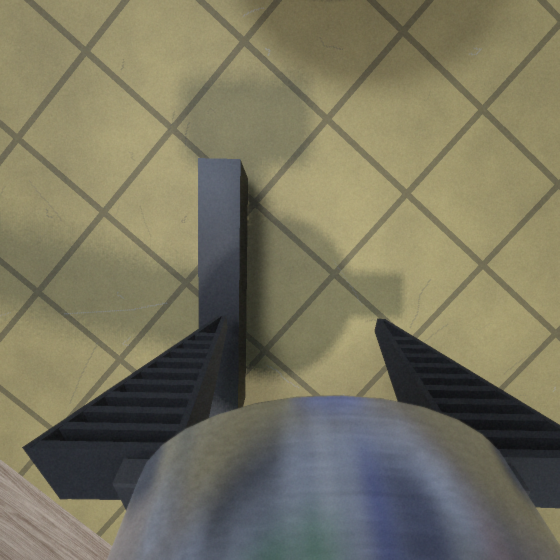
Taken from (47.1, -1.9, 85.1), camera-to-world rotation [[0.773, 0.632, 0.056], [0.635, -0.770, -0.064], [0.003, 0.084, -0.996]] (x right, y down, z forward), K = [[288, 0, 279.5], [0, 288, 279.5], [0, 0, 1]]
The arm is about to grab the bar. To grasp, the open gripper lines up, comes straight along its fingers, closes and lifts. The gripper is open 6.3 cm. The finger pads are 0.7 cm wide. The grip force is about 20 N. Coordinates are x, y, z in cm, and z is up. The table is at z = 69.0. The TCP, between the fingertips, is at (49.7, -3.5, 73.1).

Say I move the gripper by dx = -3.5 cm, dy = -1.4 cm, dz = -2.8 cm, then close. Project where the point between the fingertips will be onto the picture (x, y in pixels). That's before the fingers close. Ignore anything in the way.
(227, 289)

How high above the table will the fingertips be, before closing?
1.3 cm

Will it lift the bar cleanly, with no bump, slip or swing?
Yes
